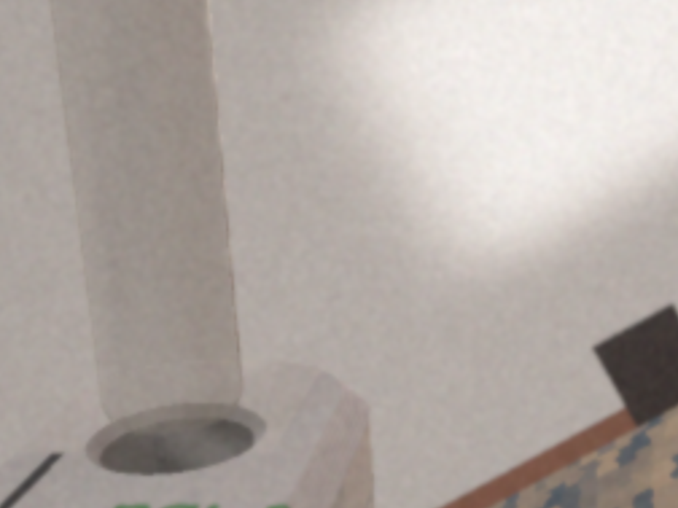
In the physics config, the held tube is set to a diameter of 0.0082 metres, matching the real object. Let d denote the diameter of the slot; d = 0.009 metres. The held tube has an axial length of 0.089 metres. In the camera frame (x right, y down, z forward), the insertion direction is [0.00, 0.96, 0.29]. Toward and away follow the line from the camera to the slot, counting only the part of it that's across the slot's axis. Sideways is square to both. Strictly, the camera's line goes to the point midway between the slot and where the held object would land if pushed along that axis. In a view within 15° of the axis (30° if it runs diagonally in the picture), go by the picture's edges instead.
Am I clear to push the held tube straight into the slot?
Yes. It's lined up and straight, so push it straight in.
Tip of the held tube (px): (174, 409)
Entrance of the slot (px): (177, 436)
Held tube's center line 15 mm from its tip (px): (148, 165)
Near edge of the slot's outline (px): (180, 467)
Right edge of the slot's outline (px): (253, 425)
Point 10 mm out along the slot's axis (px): (160, 279)
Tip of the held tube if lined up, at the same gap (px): (174, 409)
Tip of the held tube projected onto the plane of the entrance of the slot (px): (177, 436)
